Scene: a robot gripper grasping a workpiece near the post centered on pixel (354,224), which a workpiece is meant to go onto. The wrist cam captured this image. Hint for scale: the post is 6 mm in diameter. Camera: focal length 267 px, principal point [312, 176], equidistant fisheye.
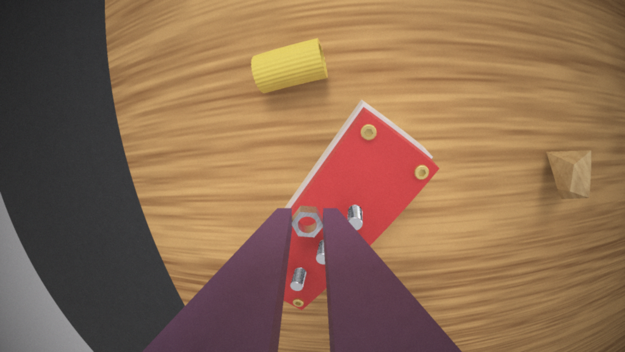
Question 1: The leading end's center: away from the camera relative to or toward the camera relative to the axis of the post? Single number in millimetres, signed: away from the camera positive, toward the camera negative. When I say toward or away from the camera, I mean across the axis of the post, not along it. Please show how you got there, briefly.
Leading end at [307, 217], post at [354, 224]
Gap along the axis ≈ 4.7 mm
Pushed straight on, it lands at [309, 211]
Its miss has a component of 5.5 px toward the camera
Scale that way ≈ 2.31 px/mm
Offset = 5.5 / 2.31 = 2.4 mm
=> -2.4

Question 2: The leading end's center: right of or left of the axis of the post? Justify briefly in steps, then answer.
Leading end at [307, 217], post at [354, 224]
Gap along the axis ≈ 4.7 mm
Pushed straight on, it lands at [309, 211]
Its miss has a component of 46.8 px left
Scale that way ≈ 2.68 px/mm
Offset = 46.8 / 2.68 = 17.5 mm
=> left
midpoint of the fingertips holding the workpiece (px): [307, 217]
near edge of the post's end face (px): [356, 217]
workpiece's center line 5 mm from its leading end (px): [307, 224]
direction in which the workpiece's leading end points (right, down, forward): [0.00, -0.34, 0.94]
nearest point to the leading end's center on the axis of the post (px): [354, 231]
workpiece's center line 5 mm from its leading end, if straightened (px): [305, 225]
